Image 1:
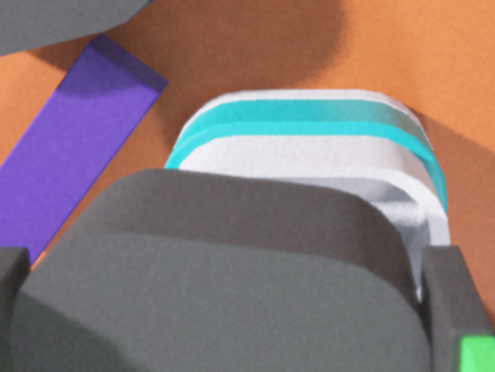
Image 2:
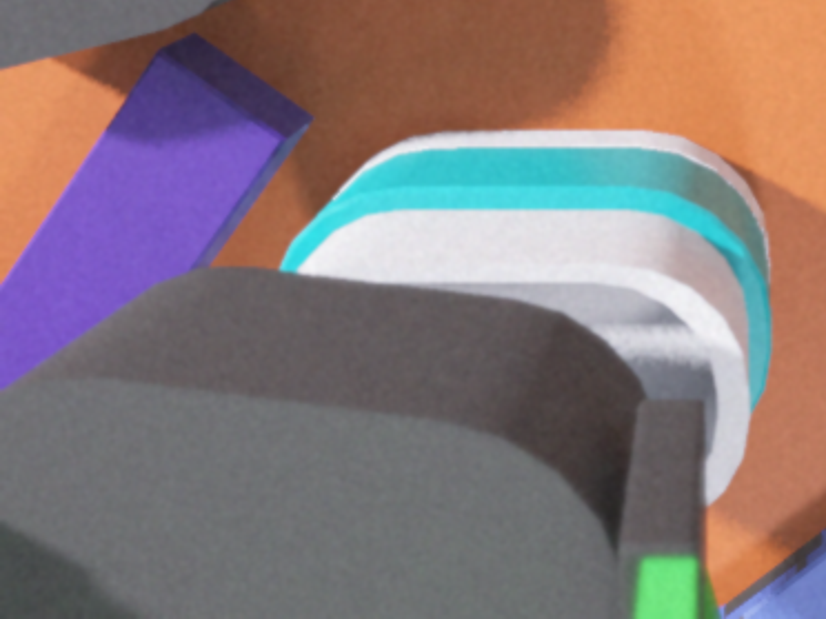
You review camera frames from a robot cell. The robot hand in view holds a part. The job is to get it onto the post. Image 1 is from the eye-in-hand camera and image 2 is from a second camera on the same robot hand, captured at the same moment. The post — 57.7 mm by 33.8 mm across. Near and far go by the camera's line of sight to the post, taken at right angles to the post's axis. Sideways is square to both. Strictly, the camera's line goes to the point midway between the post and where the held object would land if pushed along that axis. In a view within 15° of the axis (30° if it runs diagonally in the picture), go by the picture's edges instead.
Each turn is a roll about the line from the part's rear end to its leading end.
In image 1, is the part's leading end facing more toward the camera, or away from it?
Away
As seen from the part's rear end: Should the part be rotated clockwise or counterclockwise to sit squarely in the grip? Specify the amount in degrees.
Counterclockwise, 7 degrees
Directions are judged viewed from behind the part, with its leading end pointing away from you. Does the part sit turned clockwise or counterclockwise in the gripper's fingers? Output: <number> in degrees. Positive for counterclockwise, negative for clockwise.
-7
